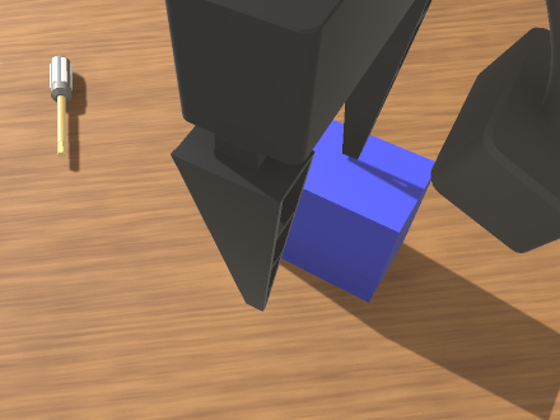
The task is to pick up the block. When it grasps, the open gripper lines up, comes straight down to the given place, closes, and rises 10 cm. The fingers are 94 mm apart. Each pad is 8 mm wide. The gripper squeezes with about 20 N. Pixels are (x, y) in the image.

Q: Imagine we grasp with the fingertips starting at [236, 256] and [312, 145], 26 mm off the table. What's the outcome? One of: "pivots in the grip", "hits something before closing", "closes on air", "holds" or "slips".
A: holds
